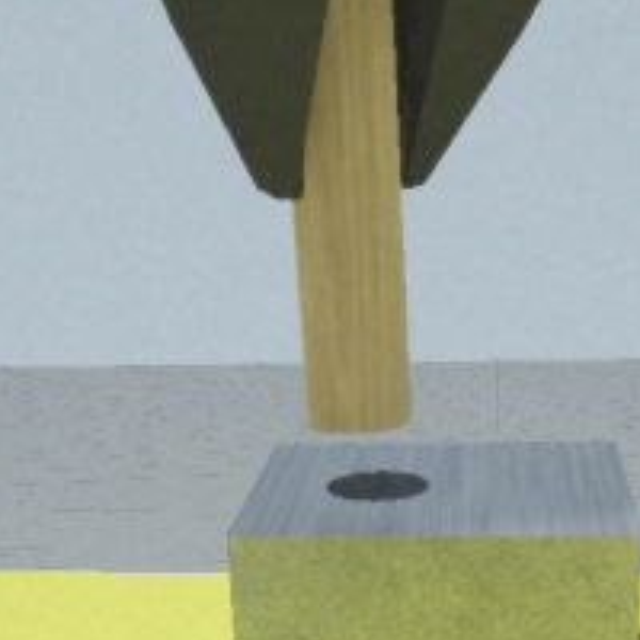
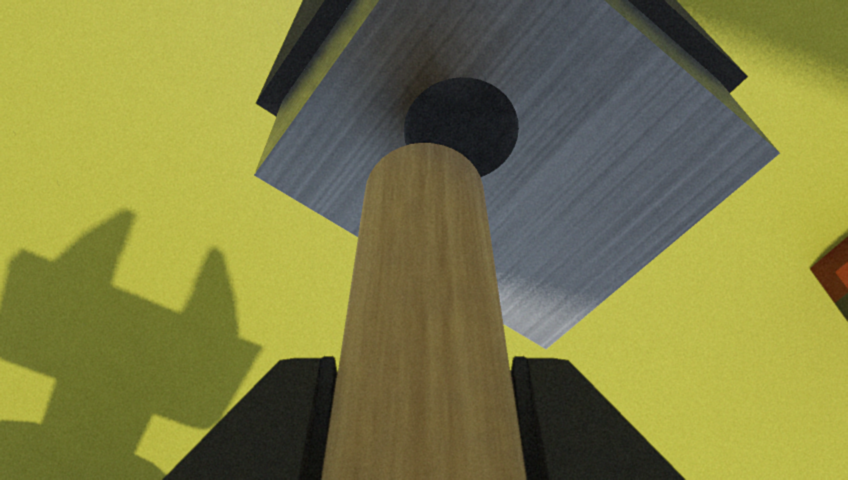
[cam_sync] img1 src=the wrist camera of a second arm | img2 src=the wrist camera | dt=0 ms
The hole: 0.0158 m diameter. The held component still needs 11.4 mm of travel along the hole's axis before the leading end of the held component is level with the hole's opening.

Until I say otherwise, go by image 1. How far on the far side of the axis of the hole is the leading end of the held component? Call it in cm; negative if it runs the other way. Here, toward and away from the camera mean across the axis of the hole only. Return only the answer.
-0.56
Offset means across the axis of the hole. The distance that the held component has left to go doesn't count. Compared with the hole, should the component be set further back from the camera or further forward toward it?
Further back
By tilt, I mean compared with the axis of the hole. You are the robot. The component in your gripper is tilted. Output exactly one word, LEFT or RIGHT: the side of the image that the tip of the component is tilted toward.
RIGHT
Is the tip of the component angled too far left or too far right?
Too far right
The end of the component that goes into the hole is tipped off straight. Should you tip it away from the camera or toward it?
away
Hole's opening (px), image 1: (378, 485)
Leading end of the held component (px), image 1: (360, 422)
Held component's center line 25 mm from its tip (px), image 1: (349, 246)
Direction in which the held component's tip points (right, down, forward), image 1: [0.06, 0.94, 0.33]
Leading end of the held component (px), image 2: (424, 197)
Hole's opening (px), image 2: (461, 131)
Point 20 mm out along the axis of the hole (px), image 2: (468, 211)
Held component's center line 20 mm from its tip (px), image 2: (424, 292)
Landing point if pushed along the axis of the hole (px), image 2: (424, 154)
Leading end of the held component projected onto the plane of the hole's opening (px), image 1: (362, 497)
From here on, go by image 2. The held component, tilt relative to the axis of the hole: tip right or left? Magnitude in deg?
0°
